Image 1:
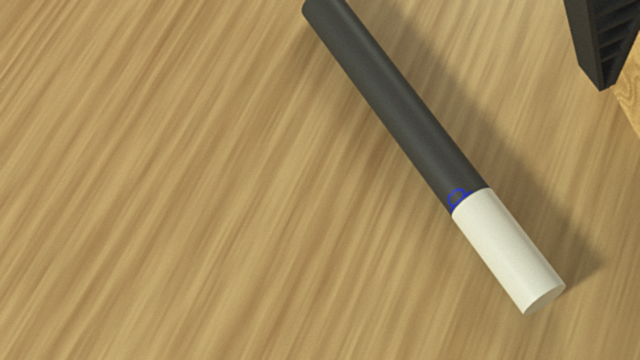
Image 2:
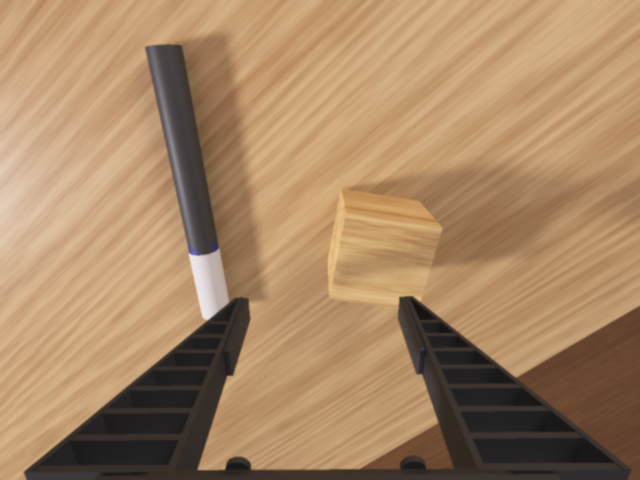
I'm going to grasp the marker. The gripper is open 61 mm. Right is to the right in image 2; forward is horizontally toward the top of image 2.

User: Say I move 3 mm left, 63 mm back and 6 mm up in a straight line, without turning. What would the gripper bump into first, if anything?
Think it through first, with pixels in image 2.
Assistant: Path of the gripper's tip: [323, 308] to [317, 433]
Height above the table: 65 mm to 71 mm
Nothing is in the way.
Answer: Nothing
